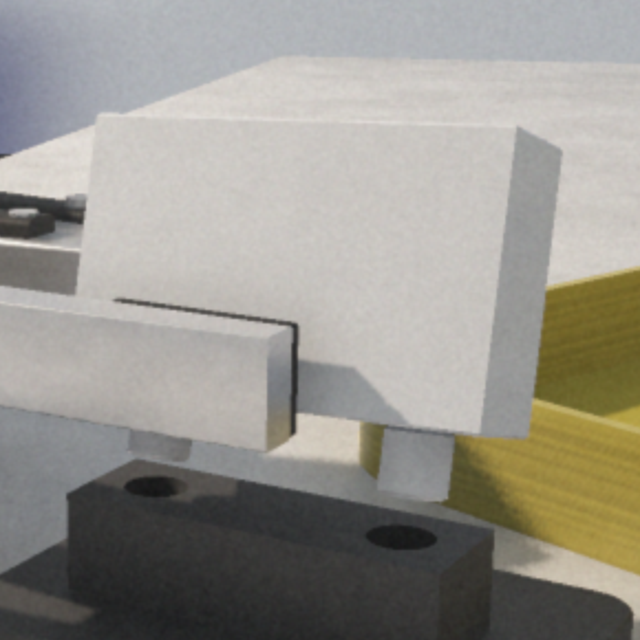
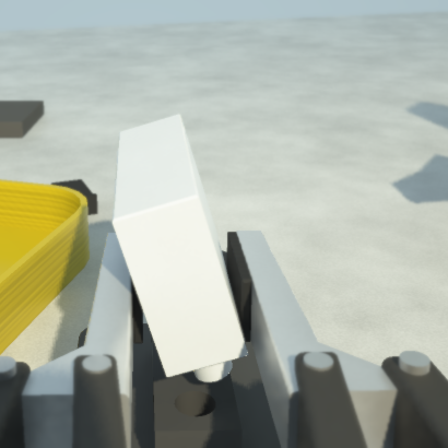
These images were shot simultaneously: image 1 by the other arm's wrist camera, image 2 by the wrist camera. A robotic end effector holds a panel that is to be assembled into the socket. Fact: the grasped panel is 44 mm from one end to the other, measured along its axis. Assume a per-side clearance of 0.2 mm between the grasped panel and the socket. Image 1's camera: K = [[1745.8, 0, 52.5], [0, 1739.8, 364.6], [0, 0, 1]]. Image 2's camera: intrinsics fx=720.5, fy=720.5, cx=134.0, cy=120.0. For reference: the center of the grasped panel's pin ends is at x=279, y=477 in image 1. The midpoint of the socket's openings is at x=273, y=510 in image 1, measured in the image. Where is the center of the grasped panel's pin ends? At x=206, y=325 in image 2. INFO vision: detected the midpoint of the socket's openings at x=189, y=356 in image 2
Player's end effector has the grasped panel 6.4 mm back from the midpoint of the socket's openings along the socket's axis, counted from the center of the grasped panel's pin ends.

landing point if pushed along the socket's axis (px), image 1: x=278, y=524
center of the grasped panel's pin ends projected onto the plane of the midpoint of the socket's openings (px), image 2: x=206, y=349
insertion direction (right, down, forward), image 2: [0.02, 0.97, 0.24]
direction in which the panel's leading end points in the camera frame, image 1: [-0.12, 0.99, 0.01]
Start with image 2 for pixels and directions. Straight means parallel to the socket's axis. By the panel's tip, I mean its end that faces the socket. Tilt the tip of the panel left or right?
Left
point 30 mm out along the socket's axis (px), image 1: x=277, y=287
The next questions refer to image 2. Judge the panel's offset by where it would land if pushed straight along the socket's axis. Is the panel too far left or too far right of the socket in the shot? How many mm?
Right, 4.0 mm
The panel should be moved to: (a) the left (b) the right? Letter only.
a
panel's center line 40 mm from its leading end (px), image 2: x=157, y=175
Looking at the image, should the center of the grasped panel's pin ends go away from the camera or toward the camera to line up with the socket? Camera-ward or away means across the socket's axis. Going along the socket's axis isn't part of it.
toward
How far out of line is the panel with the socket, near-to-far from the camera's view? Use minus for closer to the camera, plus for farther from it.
+3.2 mm
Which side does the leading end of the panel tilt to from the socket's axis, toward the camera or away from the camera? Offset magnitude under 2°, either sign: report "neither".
away
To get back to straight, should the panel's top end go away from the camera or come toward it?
Away
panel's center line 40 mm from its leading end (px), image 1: x=316, y=163
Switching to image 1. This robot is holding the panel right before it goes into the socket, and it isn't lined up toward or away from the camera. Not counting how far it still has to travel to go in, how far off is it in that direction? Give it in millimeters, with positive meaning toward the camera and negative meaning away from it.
+5.1 mm
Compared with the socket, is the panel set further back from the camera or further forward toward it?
Further forward
